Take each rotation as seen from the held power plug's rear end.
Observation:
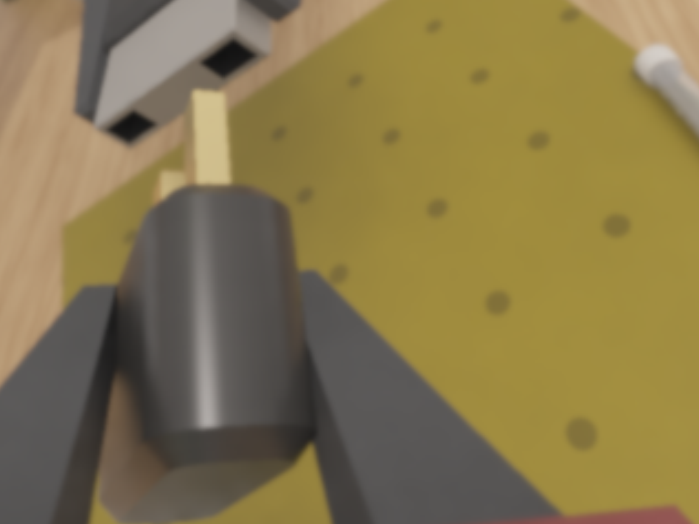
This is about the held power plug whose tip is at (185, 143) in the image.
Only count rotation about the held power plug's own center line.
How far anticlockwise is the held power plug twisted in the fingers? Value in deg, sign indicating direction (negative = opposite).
-14
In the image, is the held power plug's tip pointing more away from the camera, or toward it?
Away
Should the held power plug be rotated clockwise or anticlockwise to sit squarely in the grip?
Anticlockwise
